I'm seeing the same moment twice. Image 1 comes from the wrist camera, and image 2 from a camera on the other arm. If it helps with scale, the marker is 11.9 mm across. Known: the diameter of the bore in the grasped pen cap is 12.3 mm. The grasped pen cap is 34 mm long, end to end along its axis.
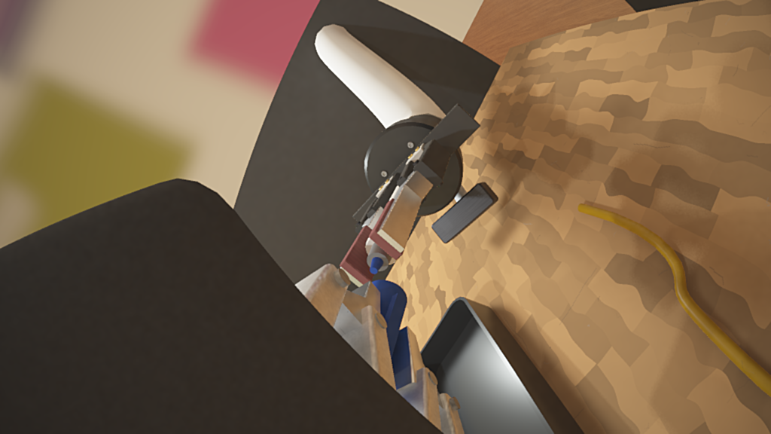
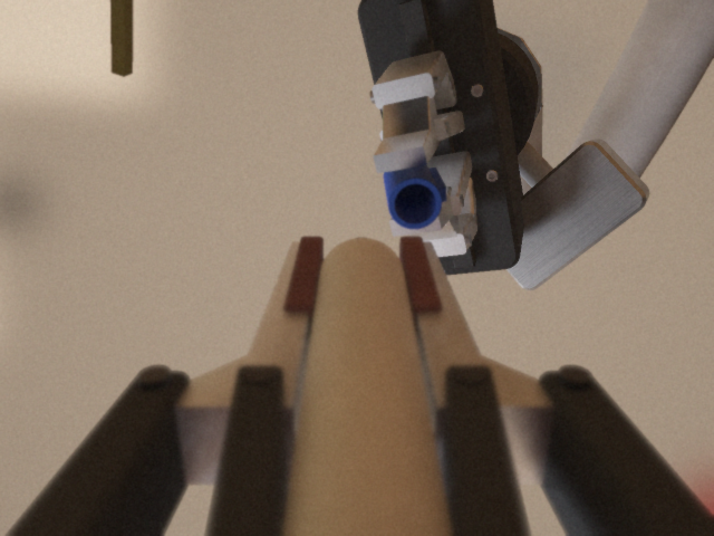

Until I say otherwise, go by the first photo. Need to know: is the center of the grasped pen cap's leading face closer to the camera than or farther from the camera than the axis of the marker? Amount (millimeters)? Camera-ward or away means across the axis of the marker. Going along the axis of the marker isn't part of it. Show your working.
The first photo: leading end at (386, 296), marker at (373, 270)
The second photo: leading end at (415, 204), marker at (361, 247)
Let g be the gap along the axis, d the offset away from the first photo's camera, and s the offset to the right in the first photo
s ≈ 8.7 mm
In the first photo it looks 6.8 mm out along the axis: 0.63 g + 0.77 d - 0.04 s = 6.8
In the second photo it looks 16.0 mm across the axis (right is positive): -0.92 d + 0.39 s = 16.0
Solving: g = 28.1 mm, d = -13.7 mm
So: 13.7 mm closer
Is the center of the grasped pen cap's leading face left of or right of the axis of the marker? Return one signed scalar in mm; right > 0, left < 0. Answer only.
8.7
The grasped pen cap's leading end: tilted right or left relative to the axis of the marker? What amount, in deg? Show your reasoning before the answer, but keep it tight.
Leading end at (386, 296)
10 mm back along its center line: (379, 314)
If it were straight, that would be at (379, 314)
The difference has a component of 0.0 px right
At about 2.92 px/mm, that's 0.0 / 2.92 = 0.0 mm
Its back end leans asin(0.0 / 10) = 0° that way
So: 0 degrees
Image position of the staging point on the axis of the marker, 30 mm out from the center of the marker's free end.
(353, 314)
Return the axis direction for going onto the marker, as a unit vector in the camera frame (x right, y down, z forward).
[0.25, -0.43, 0.87]
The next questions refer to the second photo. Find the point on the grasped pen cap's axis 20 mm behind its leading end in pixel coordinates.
(409, 186)
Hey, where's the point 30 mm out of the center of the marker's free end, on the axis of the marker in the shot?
(360, 211)
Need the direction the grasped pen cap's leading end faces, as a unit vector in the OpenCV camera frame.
[0.00, 0.39, -0.92]
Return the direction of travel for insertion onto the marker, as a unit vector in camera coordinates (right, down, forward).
[0.00, 0.39, -0.92]
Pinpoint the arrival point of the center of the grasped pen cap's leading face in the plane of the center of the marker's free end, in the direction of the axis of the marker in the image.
(425, 236)
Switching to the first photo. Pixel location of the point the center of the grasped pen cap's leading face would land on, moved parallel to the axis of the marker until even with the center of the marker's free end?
(400, 255)
